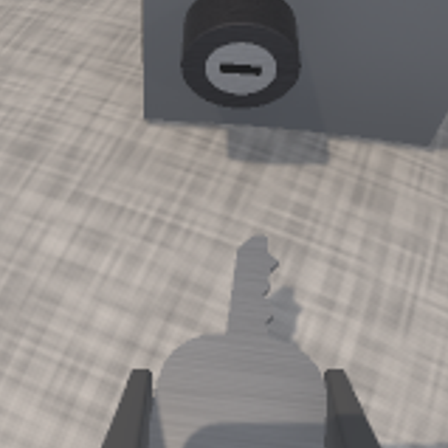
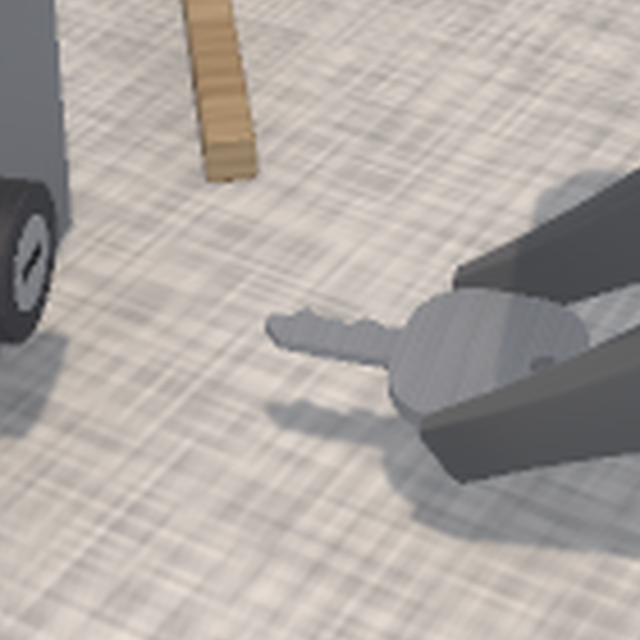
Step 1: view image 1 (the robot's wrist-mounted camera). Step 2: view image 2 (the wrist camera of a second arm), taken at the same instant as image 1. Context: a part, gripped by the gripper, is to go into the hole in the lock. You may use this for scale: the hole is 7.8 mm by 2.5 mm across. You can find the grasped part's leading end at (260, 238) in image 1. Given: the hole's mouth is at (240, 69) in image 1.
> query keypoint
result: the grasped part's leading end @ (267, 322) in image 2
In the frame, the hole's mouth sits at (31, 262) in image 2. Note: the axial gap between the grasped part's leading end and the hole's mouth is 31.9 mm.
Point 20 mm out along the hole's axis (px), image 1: (242, 148)
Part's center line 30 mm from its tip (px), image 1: (240, 407)
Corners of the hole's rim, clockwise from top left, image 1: (220, 62), (262, 66), (260, 75), (219, 72)
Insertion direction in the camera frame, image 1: [0.01, -0.93, 0.36]
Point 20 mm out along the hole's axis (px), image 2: (173, 277)
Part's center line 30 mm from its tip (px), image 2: (477, 361)
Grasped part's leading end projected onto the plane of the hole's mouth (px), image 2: (45, 299)
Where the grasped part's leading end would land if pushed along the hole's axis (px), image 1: (256, 104)
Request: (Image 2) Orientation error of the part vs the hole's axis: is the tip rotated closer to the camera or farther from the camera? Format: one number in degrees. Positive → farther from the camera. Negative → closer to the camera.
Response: 5
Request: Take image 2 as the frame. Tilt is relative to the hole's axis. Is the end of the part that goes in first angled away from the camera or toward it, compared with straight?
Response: away
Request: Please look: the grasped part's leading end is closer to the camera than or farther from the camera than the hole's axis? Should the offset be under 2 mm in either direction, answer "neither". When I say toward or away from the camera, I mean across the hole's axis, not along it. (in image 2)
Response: Farther
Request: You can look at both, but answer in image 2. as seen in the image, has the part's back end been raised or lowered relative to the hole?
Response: it's been lowered.
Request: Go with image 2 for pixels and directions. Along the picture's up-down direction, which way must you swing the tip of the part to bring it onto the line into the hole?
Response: Downward
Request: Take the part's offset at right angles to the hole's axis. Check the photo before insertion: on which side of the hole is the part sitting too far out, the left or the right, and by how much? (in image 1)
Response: The right, 3 mm
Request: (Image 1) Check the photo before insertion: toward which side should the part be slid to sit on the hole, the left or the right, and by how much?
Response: The left, 3 mm
